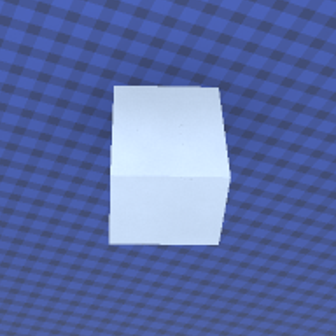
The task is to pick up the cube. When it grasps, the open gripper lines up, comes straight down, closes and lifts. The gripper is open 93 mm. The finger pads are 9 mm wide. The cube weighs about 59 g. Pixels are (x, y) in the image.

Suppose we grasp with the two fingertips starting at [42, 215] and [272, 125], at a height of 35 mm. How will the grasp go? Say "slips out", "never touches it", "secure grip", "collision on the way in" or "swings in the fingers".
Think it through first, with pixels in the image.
Way in: clear.
The fingers overlap it by 5 mm from their tips.
They meet a corner or a slope.
That's too steep for friction to hold.
Answer: slips out
